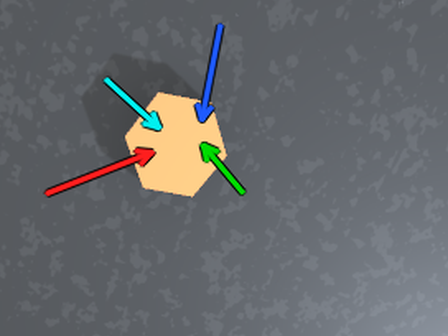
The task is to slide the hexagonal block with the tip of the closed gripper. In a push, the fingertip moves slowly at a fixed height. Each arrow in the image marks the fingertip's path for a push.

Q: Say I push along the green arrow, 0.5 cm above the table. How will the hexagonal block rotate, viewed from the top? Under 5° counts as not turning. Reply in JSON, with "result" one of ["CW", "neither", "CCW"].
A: {"result": "CCW"}
